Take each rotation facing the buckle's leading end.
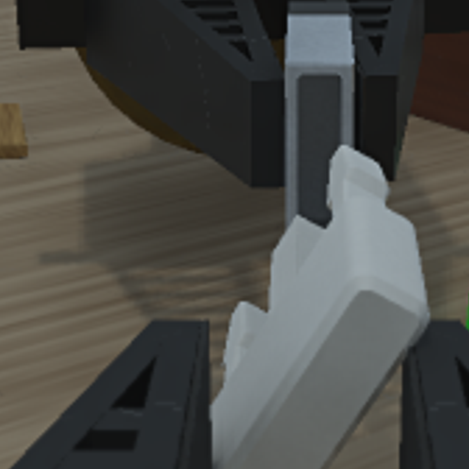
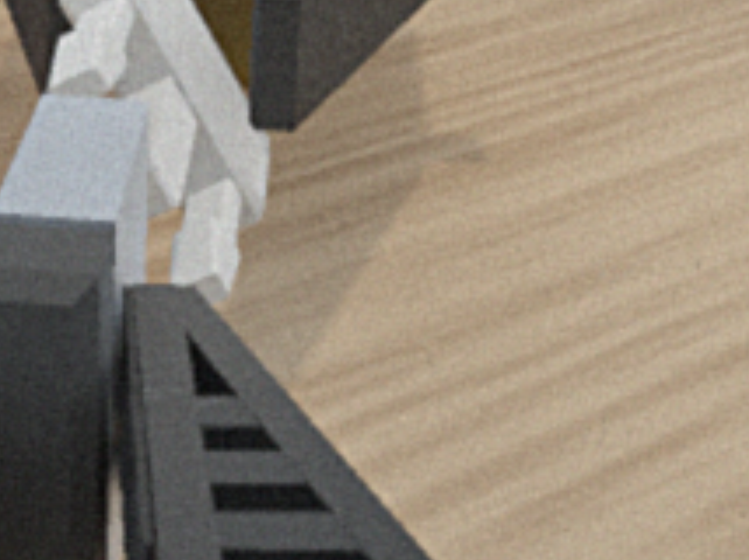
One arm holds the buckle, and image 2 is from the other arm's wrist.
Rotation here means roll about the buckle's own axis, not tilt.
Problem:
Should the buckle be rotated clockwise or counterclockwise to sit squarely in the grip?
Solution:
clockwise
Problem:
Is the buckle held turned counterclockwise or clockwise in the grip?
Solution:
counterclockwise
